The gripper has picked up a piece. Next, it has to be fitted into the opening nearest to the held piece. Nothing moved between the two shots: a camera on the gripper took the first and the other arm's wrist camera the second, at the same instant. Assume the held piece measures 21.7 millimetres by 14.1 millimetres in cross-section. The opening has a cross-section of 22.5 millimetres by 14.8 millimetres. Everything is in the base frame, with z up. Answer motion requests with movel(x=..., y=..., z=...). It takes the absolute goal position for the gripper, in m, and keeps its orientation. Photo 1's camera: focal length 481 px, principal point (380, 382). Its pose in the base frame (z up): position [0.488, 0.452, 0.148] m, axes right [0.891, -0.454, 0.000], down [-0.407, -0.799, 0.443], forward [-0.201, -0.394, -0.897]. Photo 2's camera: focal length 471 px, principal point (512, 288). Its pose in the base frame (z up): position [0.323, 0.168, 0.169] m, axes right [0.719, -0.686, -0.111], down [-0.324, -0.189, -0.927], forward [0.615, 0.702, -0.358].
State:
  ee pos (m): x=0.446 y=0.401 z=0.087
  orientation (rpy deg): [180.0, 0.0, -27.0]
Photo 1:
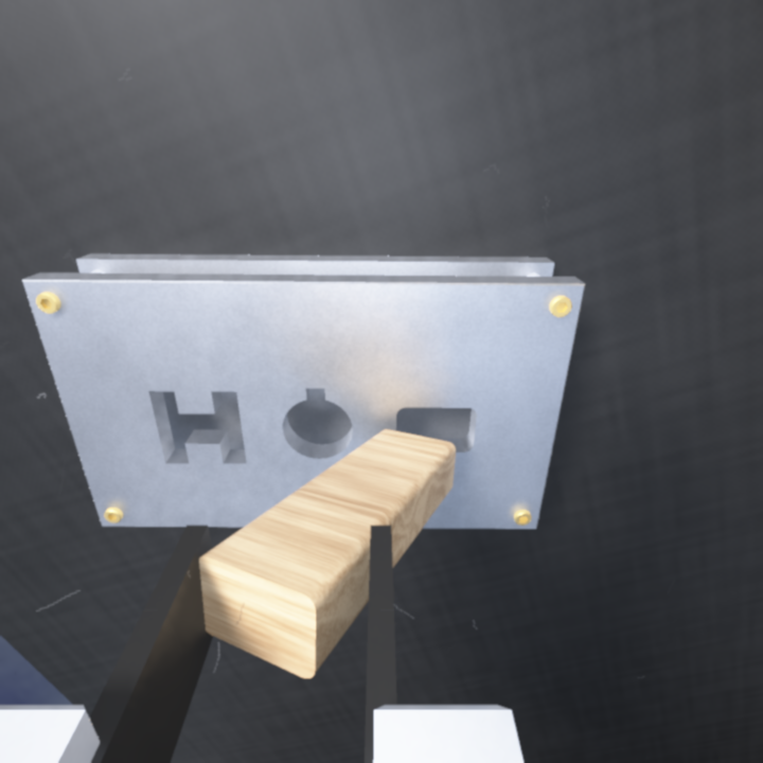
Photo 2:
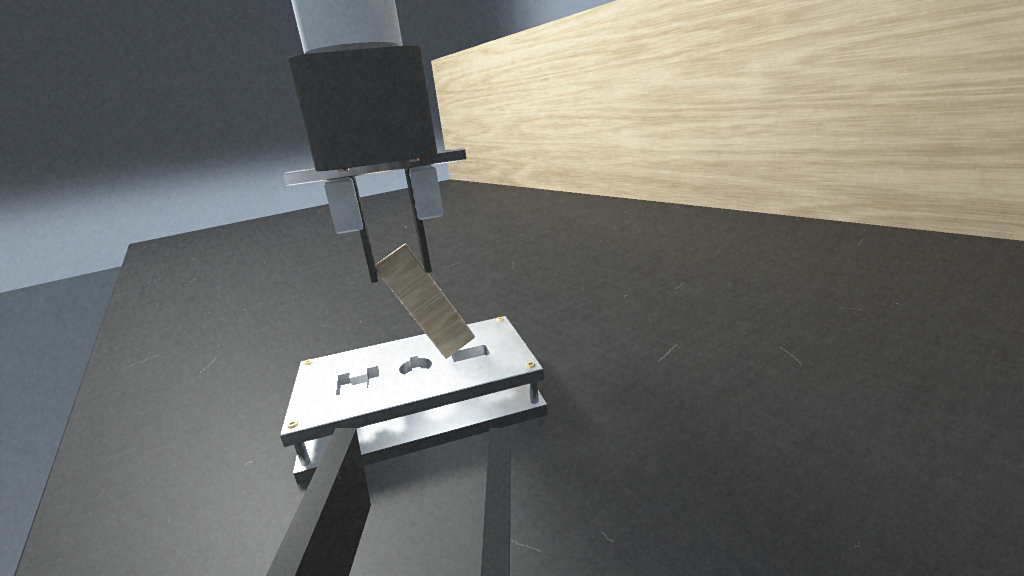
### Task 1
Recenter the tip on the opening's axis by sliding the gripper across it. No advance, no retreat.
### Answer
movel(x=0.453, y=0.402, z=0.087)
